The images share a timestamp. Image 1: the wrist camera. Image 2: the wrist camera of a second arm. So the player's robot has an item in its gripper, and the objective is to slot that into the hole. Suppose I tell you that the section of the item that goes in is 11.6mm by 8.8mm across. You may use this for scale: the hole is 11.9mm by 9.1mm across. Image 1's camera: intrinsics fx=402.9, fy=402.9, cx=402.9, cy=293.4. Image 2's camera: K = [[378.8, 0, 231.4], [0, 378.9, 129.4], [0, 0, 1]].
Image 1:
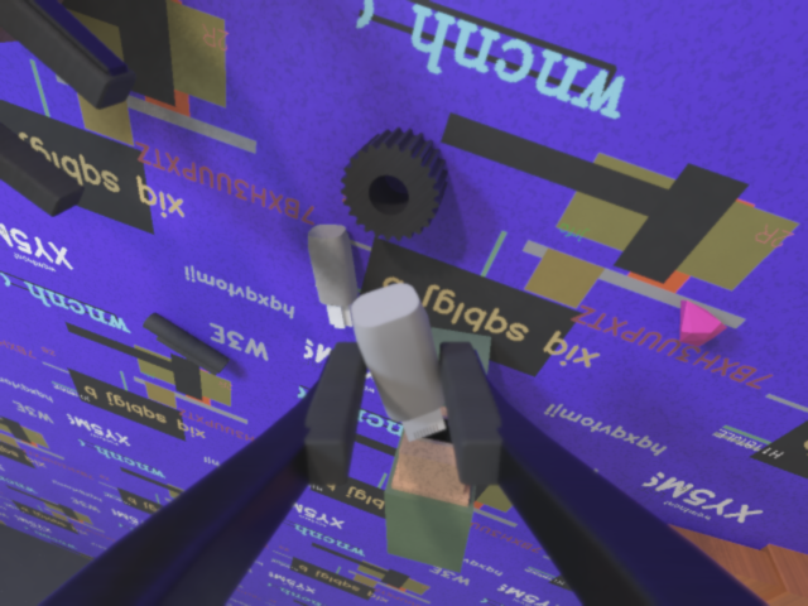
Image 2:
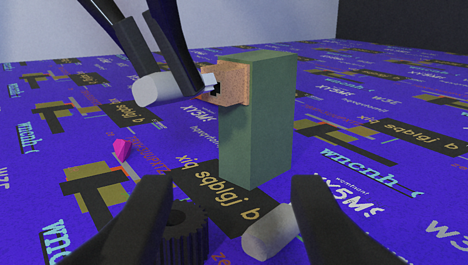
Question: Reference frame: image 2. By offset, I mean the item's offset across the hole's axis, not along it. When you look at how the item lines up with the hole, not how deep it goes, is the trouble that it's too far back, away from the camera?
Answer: No

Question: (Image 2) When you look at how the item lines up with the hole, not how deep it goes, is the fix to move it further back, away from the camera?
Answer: Yes

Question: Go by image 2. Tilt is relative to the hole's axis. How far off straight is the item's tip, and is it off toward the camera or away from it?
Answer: 13°, away from the camera

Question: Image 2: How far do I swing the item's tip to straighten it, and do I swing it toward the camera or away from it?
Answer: 13°, toward the camera

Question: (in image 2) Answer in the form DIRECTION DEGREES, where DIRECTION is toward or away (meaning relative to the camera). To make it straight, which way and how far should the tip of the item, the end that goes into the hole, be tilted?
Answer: toward 13

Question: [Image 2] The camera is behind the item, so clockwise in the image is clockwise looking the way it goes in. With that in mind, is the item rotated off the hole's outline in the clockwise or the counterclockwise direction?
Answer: It's rotated off in the counterclockwise direction.

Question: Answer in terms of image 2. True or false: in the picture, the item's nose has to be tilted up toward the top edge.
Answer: True

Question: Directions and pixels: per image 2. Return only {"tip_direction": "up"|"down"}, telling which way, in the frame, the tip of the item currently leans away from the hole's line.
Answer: {"tip_direction": "down"}

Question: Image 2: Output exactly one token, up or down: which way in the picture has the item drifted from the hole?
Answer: up

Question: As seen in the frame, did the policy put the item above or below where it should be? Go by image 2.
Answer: Above

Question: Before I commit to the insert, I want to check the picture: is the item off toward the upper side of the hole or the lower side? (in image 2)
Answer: It's off toward the upper side in the picture.
